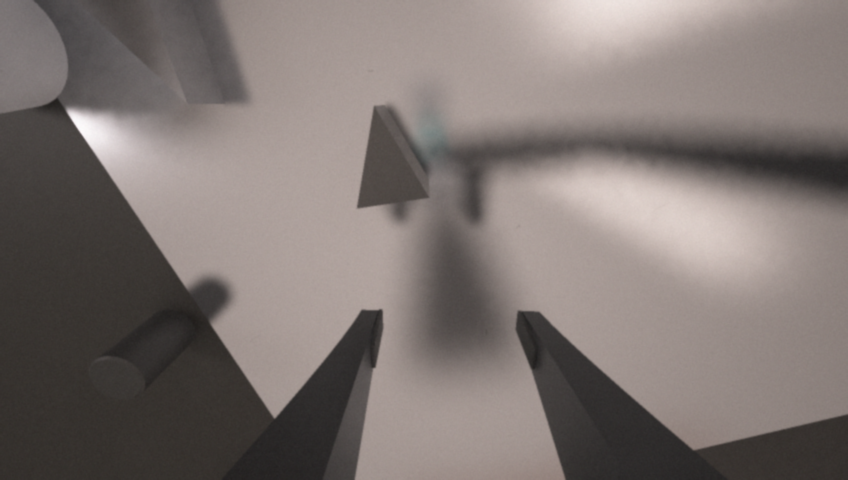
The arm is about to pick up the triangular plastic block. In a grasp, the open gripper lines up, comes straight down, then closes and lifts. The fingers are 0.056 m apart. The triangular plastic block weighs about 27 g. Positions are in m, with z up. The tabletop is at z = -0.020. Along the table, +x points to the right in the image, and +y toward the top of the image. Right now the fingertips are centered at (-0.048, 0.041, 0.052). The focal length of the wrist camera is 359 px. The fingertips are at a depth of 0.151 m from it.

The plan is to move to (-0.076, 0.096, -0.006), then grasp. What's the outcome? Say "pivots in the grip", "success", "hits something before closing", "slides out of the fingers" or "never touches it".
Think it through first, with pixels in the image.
Open fingertips: (338, 164) and (446, 165)
Their height above the table: 0.014 m
Way in: clear.
The fingers overlap it by 0.027 m from their tips.
Width at the pads: 0.027 m
Once gripped, the pads press on it about 20° from head-on.
Weight: about 27 g
Center of mass: (391, 165), 0.002 m horizontally from the middle of where it's gripped
The pads can hold that.
Answer: success

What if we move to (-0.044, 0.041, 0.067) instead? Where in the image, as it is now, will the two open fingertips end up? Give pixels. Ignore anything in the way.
(388, 340) and (535, 342)

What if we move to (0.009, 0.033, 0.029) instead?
(505, 306) and (621, 307)

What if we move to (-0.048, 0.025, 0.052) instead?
(384, 348) and (513, 349)
